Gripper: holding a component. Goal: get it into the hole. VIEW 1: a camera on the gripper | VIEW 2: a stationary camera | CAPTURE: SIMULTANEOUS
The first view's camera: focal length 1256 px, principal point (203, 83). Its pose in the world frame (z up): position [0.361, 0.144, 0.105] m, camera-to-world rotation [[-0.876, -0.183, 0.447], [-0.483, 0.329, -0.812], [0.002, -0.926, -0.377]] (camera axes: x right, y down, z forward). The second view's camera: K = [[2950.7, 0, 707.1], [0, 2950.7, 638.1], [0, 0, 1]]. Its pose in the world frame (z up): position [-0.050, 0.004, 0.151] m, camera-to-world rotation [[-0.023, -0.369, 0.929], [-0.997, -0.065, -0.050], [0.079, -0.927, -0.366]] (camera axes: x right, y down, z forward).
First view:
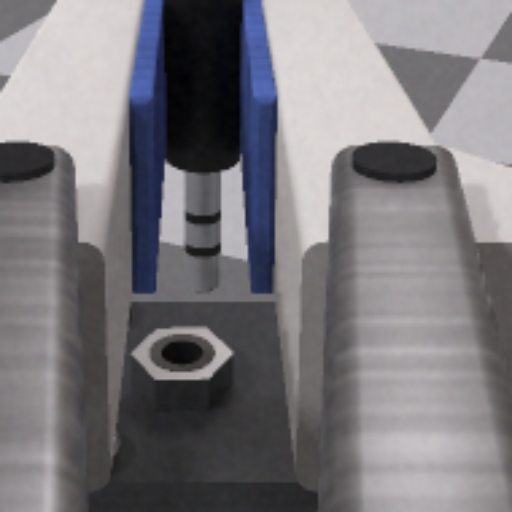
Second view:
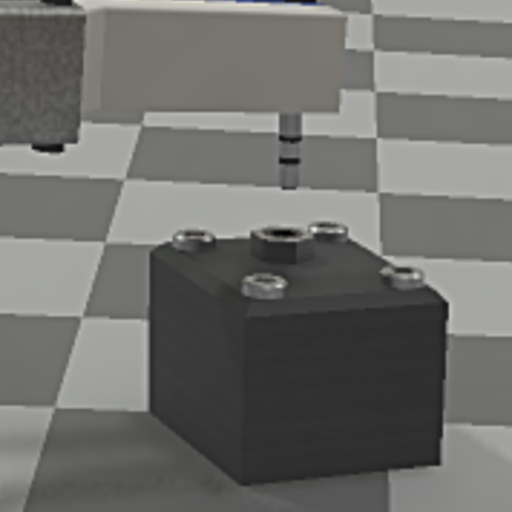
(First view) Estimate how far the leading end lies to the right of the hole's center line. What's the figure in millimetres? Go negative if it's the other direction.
2
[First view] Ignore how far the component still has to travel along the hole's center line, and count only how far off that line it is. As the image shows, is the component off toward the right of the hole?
Yes
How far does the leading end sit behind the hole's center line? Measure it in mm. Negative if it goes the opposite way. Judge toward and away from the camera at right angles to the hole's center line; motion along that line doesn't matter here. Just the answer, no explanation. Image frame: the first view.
0
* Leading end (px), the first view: (202, 286)
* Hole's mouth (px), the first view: (182, 352)
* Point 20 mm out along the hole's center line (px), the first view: (181, 173)
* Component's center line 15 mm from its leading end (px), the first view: (203, 147)
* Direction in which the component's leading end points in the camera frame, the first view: [0.00, 0.93, 0.38]
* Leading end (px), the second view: (288, 188)
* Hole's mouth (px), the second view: (283, 233)
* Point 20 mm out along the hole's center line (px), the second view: (286, 109)
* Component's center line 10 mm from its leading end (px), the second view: (290, 126)
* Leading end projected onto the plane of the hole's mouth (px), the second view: (287, 236)
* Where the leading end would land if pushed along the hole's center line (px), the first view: (202, 353)
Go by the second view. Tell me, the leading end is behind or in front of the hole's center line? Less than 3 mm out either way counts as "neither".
neither
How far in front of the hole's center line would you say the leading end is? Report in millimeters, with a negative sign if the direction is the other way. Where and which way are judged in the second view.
2
